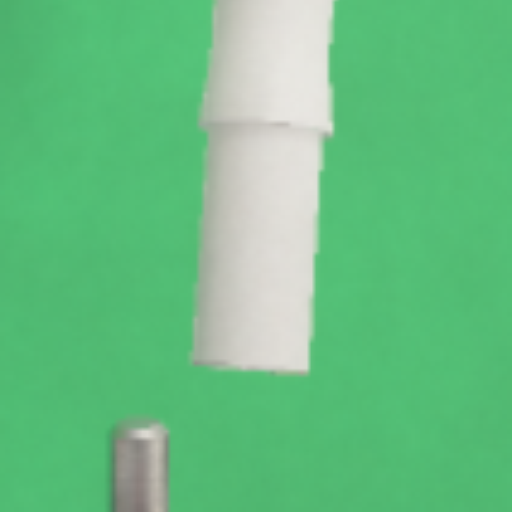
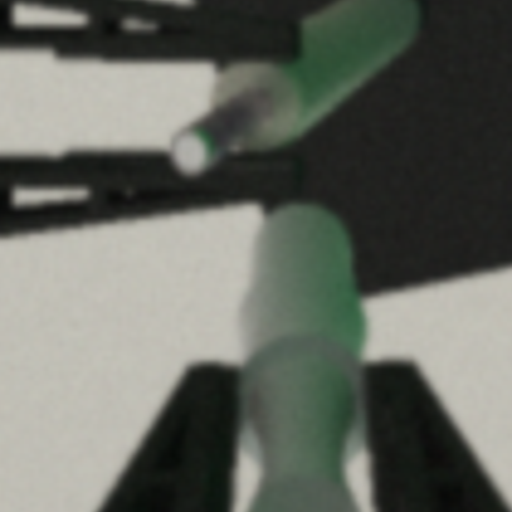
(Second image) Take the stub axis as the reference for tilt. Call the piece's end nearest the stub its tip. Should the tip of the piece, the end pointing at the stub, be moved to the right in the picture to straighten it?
Yes
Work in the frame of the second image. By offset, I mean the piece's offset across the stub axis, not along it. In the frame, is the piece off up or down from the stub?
down
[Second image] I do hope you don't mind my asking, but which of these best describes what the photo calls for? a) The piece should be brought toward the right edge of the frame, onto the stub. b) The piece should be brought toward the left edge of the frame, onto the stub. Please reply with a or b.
b
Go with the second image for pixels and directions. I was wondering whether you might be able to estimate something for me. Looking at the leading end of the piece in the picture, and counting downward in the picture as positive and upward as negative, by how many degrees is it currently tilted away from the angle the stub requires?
-4°
